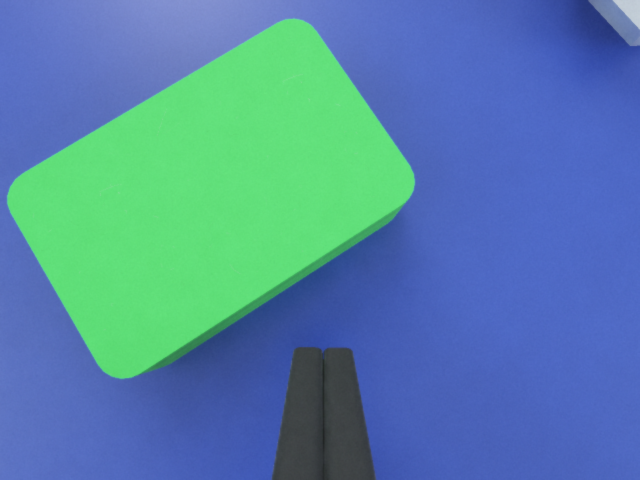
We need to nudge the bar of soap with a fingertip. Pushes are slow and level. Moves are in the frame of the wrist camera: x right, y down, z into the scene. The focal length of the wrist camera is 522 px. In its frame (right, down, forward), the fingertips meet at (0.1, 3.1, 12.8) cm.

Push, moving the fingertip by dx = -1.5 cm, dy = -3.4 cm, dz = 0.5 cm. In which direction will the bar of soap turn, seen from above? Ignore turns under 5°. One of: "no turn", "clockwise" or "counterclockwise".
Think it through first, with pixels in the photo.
The push goes from (322, 367) to (262, 228).
In the photo, it goes mostly up.
The center of mass is at (221, 200). Projected to the push's height, it's at (215, 193).
The push's line passes right of the center of mass.
Pushing up, right of the center of mass, turns it counterclockwise.
Answer: counterclockwise
